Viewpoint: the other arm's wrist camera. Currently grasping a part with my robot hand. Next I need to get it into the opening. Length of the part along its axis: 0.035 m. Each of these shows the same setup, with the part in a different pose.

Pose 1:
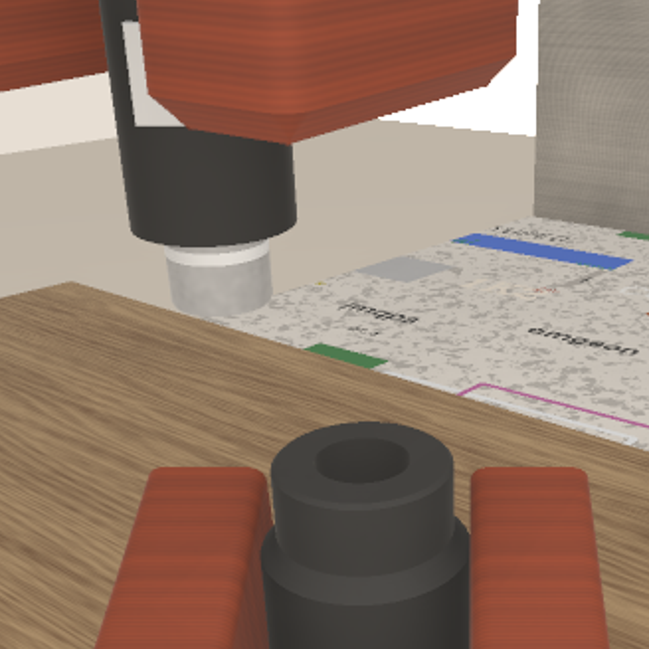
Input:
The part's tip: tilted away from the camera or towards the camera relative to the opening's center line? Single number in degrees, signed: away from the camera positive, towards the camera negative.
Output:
0

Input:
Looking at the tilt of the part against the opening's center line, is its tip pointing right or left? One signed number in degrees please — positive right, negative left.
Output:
0

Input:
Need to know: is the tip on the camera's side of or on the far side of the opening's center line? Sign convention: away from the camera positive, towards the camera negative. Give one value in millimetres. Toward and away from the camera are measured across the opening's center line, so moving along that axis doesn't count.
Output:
-7

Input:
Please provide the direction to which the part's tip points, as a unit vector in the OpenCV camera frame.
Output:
[0.00, 0.88, 0.47]

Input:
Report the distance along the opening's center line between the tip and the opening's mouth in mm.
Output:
17 mm

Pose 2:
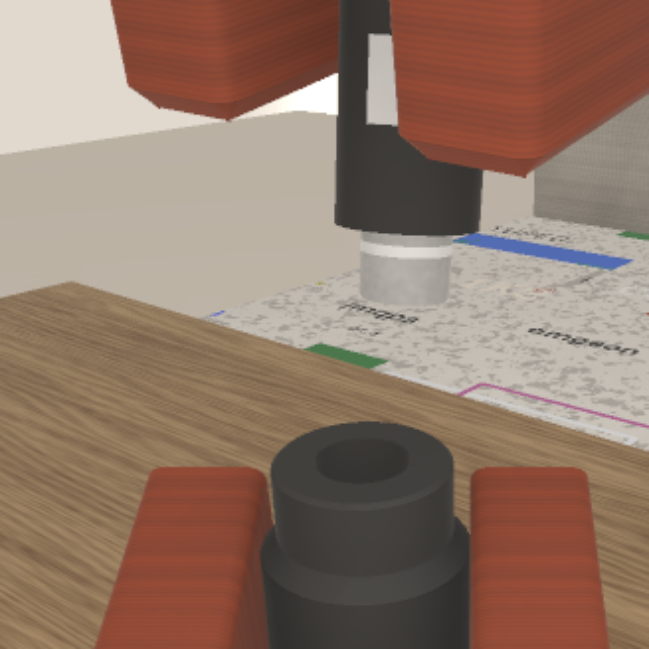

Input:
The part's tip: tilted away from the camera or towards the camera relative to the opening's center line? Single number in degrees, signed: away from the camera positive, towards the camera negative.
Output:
-10

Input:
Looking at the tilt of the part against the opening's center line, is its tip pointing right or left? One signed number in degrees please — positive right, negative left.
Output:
-4

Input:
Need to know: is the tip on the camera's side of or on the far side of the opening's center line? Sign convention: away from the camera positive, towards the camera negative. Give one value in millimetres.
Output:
1

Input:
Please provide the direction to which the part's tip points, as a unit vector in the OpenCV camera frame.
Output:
[-0.06, 0.95, 0.31]

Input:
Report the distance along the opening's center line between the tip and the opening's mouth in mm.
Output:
14 mm

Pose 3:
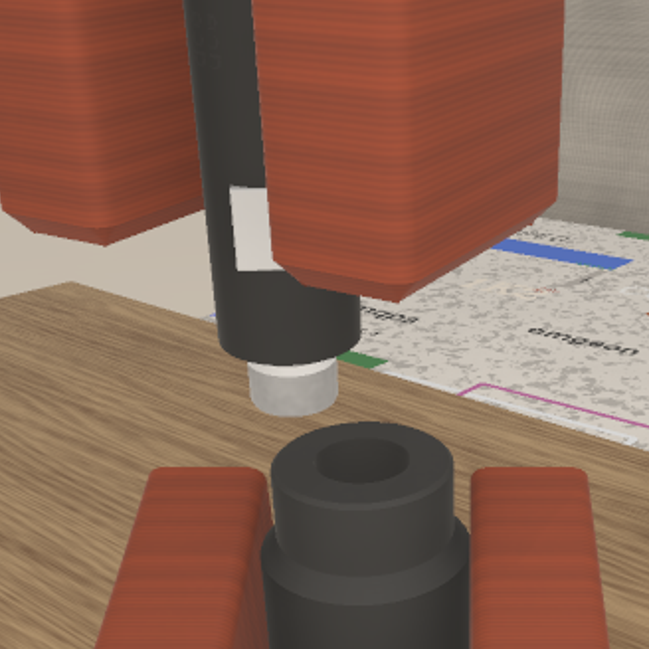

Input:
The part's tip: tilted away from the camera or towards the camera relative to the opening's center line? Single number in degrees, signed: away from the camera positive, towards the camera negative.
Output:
3

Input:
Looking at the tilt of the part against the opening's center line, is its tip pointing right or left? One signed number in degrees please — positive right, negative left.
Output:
0

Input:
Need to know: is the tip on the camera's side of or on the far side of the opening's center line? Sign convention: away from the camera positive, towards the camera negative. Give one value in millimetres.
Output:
1

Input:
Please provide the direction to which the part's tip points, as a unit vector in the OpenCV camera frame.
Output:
[-0.01, 0.86, 0.51]

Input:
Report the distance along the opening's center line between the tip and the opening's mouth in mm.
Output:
6 mm

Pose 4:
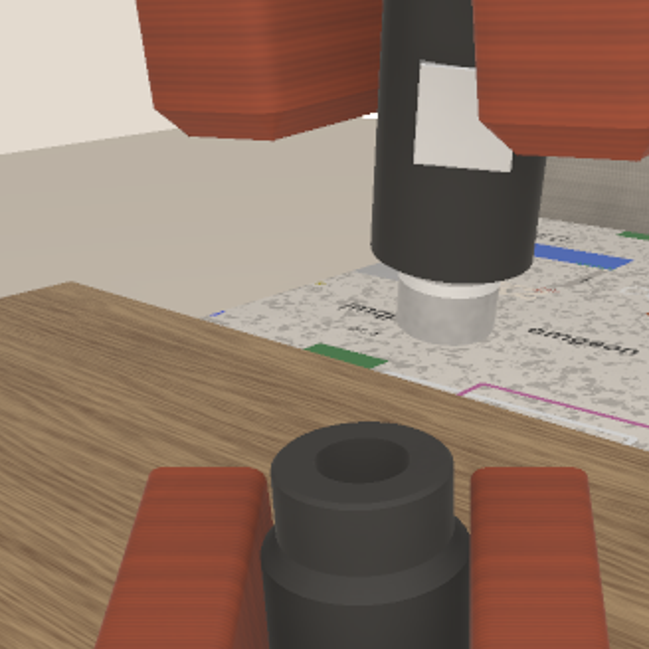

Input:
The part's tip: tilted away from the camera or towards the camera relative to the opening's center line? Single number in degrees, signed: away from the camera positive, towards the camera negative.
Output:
4

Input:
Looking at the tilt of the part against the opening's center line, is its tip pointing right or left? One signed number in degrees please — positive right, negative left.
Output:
-5

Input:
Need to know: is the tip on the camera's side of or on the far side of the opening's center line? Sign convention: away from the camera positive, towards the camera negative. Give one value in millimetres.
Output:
-9

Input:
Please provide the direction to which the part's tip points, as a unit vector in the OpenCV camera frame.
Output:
[-0.09, 0.84, 0.53]

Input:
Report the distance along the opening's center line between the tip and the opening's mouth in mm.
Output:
16 mm

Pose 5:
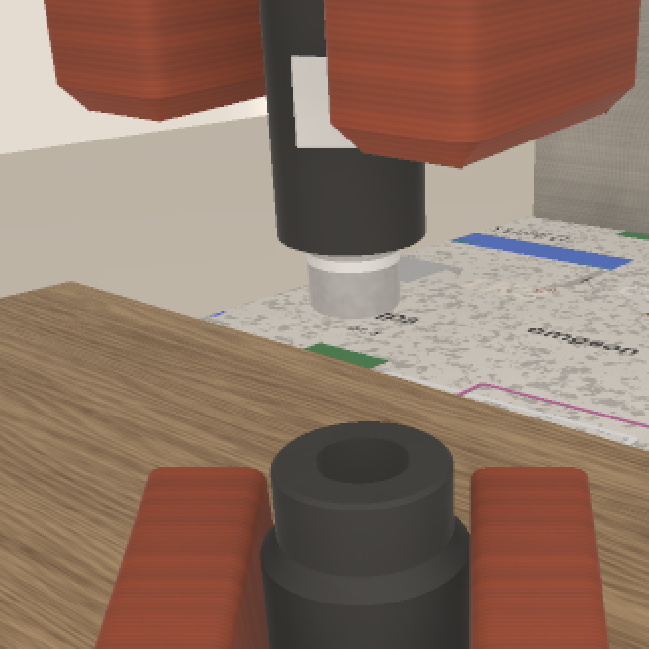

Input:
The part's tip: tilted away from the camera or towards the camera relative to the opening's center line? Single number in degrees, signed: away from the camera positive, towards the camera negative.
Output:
0

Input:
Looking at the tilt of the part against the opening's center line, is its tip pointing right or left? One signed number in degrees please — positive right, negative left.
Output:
0

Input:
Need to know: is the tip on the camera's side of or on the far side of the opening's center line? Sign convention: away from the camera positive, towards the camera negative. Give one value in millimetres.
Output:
0

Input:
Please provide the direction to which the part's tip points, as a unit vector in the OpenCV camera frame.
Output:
[0.00, 0.88, 0.47]

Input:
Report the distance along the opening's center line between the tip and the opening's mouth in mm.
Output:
14 mm

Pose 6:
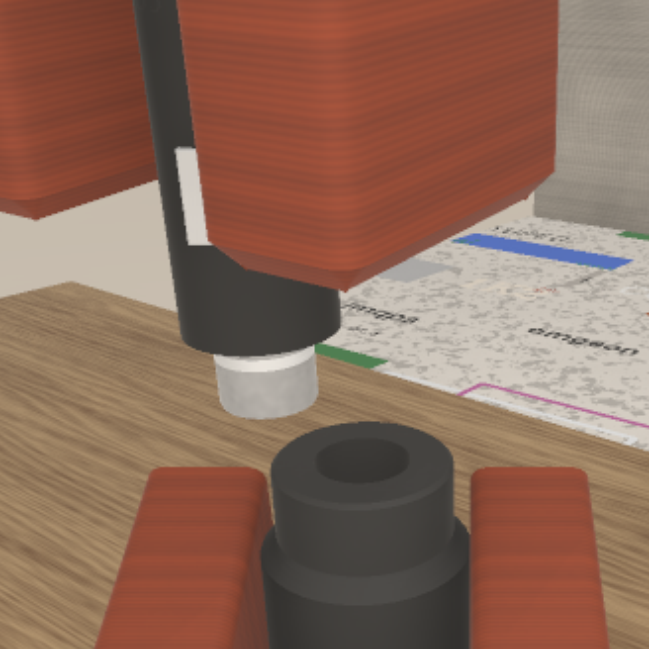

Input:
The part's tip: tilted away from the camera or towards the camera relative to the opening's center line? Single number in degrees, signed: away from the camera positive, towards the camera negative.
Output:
-1

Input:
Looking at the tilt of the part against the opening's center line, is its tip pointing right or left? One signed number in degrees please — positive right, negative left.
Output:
1

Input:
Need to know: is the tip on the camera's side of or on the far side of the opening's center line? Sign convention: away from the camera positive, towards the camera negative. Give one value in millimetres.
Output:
-8

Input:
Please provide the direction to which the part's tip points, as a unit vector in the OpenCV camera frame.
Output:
[0.02, 0.89, 0.45]

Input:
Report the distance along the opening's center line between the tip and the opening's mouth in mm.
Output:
10 mm

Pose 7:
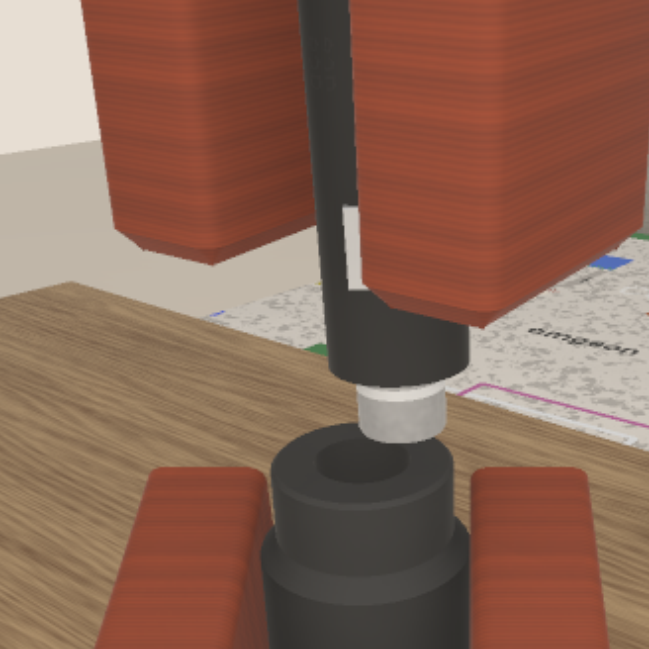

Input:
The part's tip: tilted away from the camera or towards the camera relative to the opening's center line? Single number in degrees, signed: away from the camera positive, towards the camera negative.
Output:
-3

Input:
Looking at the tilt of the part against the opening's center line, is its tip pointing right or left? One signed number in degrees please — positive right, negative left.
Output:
2

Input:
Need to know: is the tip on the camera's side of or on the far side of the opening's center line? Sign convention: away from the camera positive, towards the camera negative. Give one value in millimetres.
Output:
-1

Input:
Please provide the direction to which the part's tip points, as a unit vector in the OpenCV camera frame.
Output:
[0.03, 0.91, 0.42]

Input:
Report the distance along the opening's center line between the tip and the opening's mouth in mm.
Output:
4 mm

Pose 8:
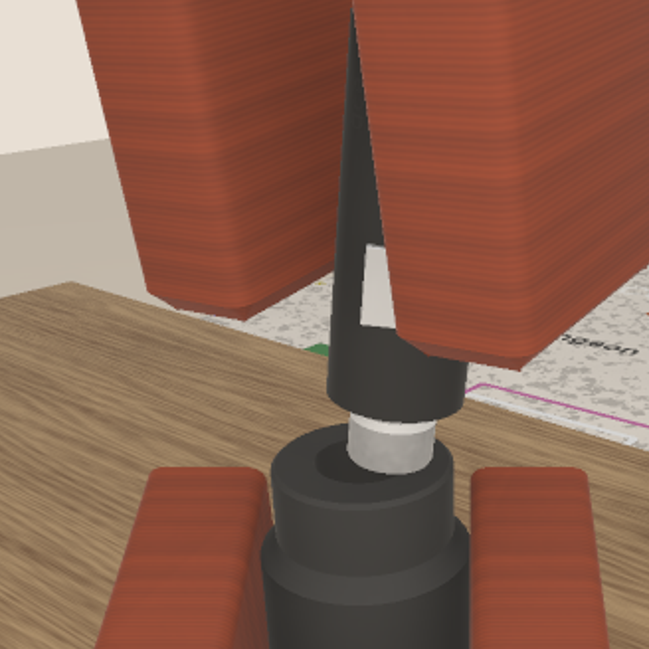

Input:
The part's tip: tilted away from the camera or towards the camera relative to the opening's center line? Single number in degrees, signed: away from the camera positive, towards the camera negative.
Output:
-1

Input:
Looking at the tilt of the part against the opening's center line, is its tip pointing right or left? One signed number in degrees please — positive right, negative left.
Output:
-6

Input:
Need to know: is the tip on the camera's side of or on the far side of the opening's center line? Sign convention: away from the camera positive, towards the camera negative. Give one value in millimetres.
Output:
0

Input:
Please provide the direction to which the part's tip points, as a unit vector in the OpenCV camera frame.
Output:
[-0.11, 0.89, 0.44]

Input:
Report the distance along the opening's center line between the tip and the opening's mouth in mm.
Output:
1 mm
